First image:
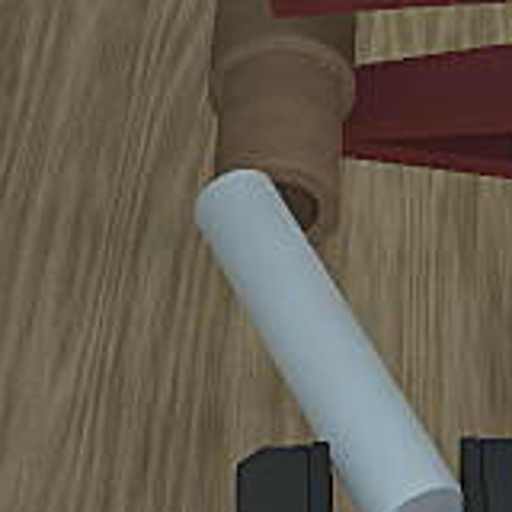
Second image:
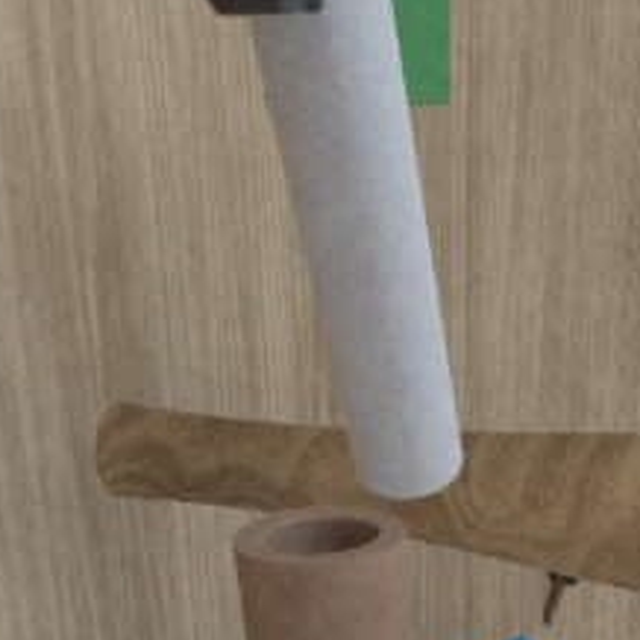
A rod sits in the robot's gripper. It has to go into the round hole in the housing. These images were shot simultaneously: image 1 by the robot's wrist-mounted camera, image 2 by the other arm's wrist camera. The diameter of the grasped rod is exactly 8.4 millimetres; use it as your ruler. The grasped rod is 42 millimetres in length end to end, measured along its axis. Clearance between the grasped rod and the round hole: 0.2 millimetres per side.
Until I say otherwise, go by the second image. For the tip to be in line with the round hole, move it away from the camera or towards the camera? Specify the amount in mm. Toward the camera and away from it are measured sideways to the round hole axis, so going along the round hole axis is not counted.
Towards, 1.8 mm
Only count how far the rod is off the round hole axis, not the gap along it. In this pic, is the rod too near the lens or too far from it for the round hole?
Too far
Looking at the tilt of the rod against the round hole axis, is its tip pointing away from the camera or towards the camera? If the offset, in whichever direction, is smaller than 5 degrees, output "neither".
Away
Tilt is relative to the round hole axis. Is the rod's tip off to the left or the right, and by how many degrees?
The right, 6°
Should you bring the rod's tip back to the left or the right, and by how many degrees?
The left, 6°
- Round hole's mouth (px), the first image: (276, 213)
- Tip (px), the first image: (233, 202)
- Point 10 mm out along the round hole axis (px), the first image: (273, 285)
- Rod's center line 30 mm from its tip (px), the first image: (362, 420)
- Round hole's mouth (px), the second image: (320, 533)
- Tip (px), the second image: (408, 461)
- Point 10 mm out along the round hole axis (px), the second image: (306, 403)
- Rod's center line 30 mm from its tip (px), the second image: (331, 73)
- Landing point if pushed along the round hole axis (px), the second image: (413, 520)
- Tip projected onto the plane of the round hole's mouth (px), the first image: (236, 169)
